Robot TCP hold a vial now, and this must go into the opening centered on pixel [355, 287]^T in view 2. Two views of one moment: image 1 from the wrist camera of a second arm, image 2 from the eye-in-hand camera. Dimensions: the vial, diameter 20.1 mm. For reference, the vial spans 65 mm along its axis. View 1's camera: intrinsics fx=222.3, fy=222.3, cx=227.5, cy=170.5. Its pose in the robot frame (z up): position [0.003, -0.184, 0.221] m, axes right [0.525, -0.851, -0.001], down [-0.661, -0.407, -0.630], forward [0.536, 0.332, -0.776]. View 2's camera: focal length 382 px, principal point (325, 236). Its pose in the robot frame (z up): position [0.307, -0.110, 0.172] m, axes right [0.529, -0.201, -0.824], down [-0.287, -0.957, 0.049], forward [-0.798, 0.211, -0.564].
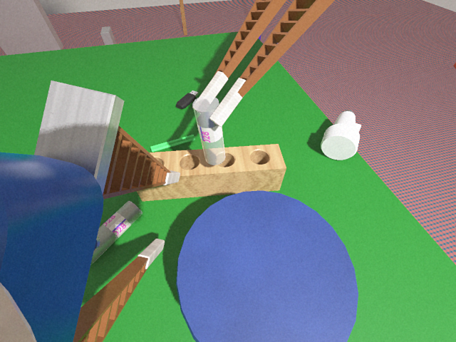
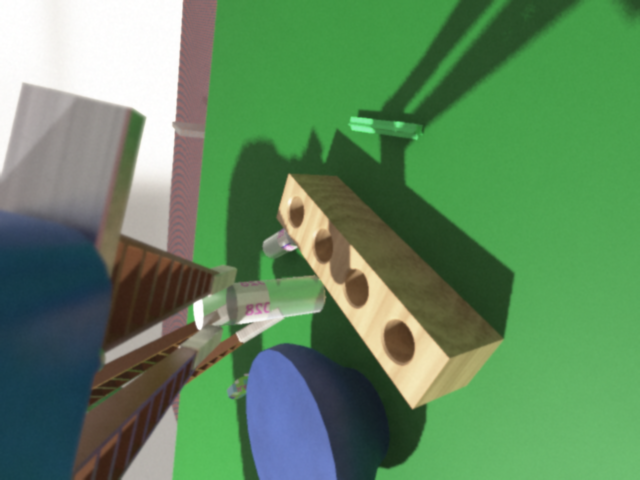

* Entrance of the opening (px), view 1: (224, 159)
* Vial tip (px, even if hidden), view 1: (215, 157)
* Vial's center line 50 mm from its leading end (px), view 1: (208, 118)
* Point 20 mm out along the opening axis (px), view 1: (224, 145)
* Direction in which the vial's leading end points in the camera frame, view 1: [0.07, 0.60, 0.80]
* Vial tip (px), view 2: (317, 293)
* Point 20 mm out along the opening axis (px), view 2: (325, 292)
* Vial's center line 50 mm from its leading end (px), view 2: (228, 304)
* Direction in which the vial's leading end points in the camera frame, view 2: [0.87, -0.03, 0.50]
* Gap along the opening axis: 15.2 mm
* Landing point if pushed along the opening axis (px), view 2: (339, 290)
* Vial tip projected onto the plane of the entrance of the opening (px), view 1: (216, 167)

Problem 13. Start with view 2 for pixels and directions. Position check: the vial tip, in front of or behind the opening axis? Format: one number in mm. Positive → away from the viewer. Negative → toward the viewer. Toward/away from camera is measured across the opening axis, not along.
15.3

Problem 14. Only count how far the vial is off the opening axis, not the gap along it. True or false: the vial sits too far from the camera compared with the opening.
True

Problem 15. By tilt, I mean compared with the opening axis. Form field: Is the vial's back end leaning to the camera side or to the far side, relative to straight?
The back end leans 4.1° to the far side.

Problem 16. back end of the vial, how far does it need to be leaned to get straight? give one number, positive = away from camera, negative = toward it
-4.1°

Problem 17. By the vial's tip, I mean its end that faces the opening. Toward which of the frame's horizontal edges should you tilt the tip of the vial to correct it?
Toward the top edge

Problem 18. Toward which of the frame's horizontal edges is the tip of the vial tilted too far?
Toward the bottom edge
